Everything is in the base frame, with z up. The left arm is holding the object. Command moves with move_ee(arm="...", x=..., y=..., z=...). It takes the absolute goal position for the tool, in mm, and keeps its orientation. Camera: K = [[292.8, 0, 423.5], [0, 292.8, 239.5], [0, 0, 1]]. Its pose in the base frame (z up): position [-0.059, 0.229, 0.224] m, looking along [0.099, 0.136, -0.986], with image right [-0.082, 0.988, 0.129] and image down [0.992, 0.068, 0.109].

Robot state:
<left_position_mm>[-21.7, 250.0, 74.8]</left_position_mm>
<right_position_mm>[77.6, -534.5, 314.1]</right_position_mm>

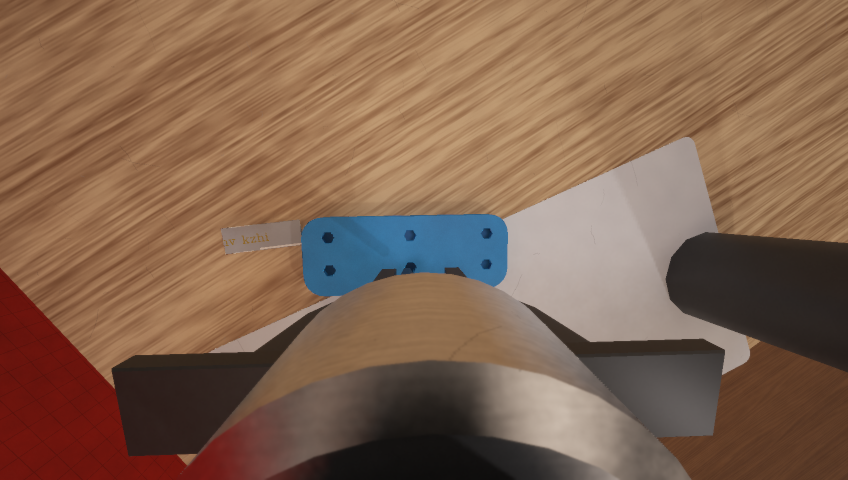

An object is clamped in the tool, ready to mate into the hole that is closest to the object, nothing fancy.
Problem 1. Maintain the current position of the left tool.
move_ee(arm="left", x=-21.7, y=250.0, z=74.8)
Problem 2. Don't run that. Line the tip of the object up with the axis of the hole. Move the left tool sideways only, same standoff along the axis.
move_ee(arm="left", x=-21.8, y=253.9, z=74.8)
